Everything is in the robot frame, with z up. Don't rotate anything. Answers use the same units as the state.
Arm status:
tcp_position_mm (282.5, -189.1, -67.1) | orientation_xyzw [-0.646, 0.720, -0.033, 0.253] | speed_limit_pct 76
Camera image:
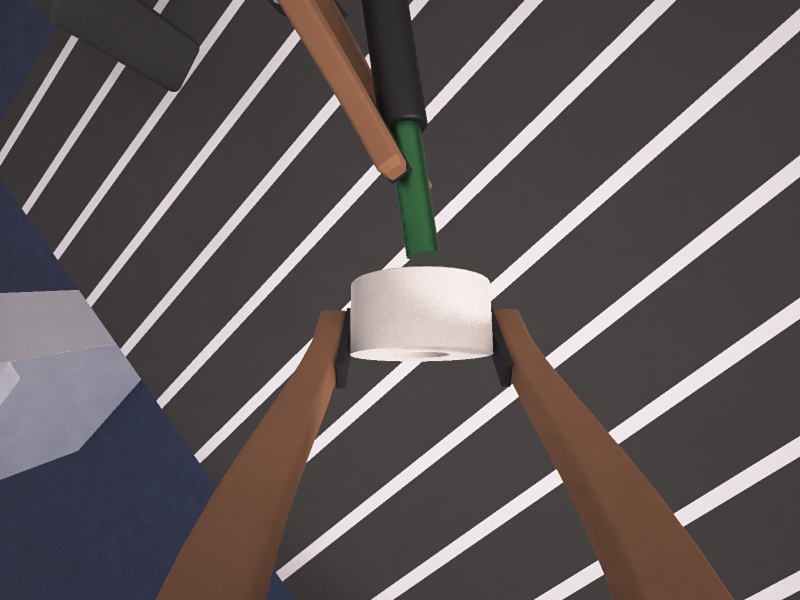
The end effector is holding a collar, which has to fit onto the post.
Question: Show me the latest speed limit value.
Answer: 76%

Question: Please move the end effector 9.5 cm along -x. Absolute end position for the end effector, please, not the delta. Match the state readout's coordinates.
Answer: (187.5, -189.1, -67.1)
